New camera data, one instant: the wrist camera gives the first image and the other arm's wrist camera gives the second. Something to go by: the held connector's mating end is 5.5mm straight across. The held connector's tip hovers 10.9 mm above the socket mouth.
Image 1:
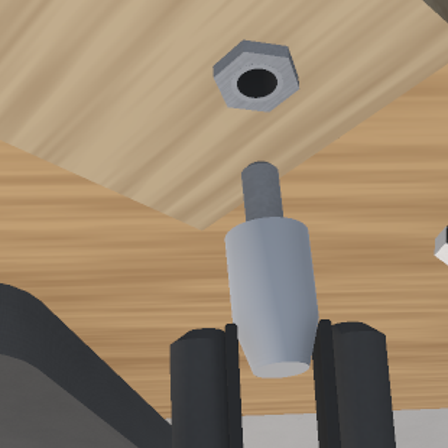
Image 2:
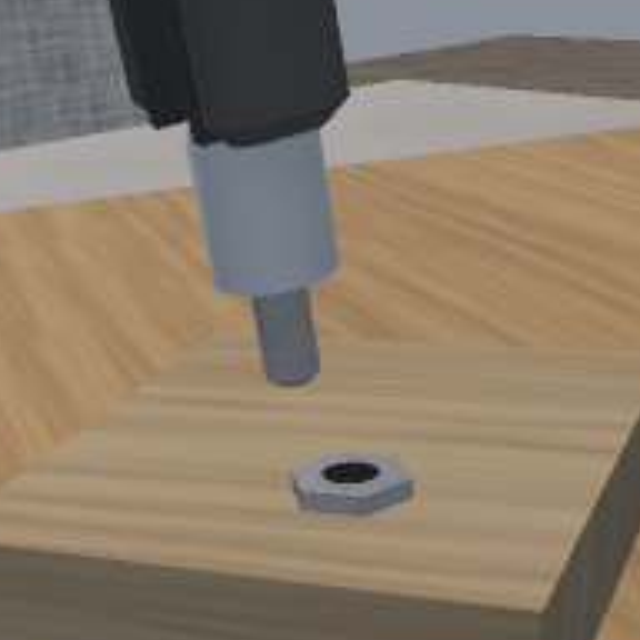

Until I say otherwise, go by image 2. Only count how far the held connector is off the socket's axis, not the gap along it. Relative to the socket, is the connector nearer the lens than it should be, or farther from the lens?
Nearer

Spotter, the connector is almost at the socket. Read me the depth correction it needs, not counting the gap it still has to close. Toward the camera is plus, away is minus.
-1.7 mm

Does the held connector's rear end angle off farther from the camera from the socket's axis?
no

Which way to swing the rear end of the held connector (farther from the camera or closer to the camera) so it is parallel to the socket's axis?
farther
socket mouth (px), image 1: [257, 83]
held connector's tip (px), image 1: [259, 168]
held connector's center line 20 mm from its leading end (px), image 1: [273, 294]
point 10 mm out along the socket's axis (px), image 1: [261, 139]
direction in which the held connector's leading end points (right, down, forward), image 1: [-0.10, -0.96, 0.25]
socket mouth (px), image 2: [350, 473]
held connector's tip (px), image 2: [294, 378]
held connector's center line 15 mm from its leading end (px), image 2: [268, 230]
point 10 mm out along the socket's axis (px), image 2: [346, 378]
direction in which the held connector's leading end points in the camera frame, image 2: [0.18, 0.86, 0.47]
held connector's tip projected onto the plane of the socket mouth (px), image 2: [300, 482]
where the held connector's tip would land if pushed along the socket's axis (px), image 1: [254, 109]
